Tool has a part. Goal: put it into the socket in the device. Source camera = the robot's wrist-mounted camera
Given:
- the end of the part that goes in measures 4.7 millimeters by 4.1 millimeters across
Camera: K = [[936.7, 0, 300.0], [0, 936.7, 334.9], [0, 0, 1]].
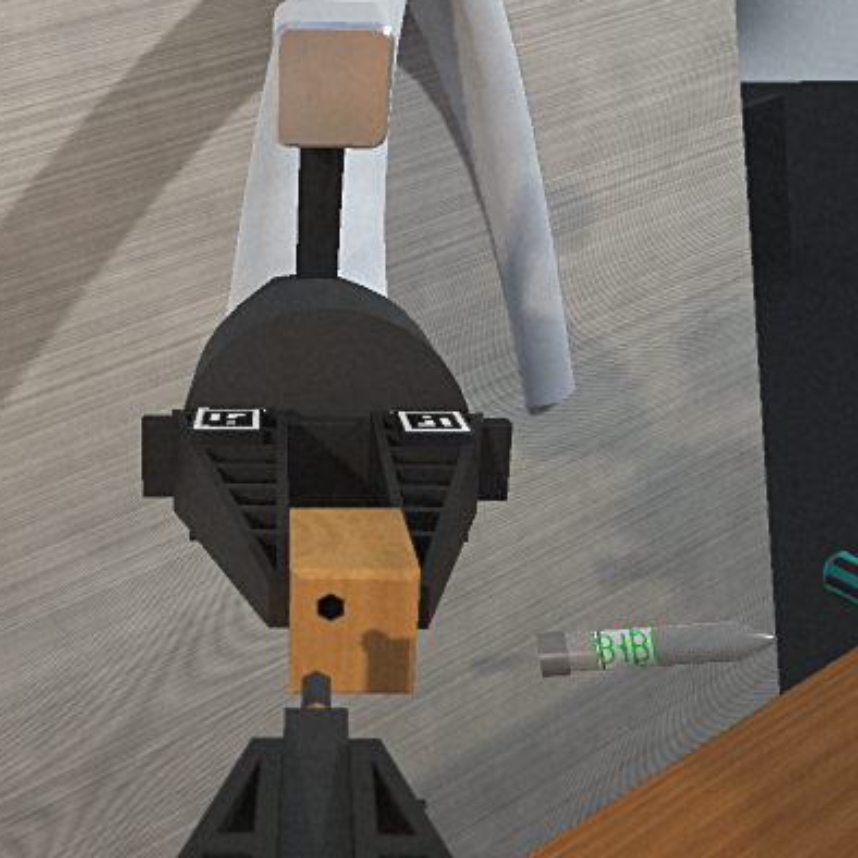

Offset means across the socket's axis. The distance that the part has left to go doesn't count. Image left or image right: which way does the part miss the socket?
Image left
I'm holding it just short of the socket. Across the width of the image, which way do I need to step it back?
To the right.
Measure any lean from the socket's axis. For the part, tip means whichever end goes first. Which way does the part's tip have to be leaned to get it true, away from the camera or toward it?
Away
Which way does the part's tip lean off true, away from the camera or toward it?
Toward
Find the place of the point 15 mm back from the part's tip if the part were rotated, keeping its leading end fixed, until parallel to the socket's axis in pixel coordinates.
(321, 751)
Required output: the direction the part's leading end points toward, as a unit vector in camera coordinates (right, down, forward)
[0.02, -0.35, 0.94]
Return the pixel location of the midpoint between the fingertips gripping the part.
(316, 764)
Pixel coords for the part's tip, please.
(316, 681)
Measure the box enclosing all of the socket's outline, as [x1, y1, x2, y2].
[317, 594, 343, 620]
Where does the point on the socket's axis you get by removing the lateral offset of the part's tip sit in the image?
(339, 685)
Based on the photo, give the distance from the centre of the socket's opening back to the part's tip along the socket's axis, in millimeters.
21.7
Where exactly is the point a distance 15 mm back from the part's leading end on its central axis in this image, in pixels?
(316, 765)
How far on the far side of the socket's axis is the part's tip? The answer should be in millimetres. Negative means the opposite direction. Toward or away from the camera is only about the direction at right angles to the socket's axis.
-0.9
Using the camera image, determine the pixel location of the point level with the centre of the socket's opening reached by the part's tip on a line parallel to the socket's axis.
(310, 604)
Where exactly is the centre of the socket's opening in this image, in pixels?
(330, 607)
